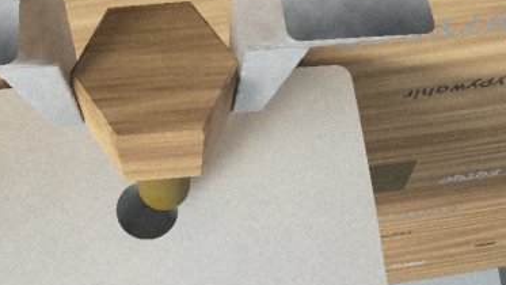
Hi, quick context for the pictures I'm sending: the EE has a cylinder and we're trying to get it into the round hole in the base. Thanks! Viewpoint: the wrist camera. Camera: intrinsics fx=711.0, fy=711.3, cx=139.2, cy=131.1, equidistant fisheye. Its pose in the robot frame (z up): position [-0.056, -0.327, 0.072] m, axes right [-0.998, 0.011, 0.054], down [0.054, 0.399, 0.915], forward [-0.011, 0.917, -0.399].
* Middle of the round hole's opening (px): [147, 209]
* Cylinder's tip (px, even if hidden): [164, 186]
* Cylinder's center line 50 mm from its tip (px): [155, 79]
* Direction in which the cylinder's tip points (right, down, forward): [0.06, 0.35, 0.94]
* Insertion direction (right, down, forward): [0.06, 0.40, 0.92]
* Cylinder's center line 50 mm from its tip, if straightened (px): [154, 62]

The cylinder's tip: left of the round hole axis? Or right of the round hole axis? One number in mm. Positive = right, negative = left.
3.8

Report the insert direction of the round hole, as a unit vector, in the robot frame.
[-0.05, 1.00, 0.00]

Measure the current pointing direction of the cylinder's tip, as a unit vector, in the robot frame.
[-0.05, 1.00, -0.05]

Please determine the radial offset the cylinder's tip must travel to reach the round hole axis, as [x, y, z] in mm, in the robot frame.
[3.6, 0.2, 4.0]

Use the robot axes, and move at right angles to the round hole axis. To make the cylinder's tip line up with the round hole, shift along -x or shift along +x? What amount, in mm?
+x, 3.6 mm

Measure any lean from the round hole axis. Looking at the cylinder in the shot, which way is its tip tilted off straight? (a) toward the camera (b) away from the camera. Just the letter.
b

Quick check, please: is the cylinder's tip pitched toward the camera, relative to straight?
No

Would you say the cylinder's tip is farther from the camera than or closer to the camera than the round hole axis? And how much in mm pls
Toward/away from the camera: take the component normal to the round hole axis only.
Farther, 3.9 mm

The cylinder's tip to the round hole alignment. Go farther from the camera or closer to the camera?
Closer
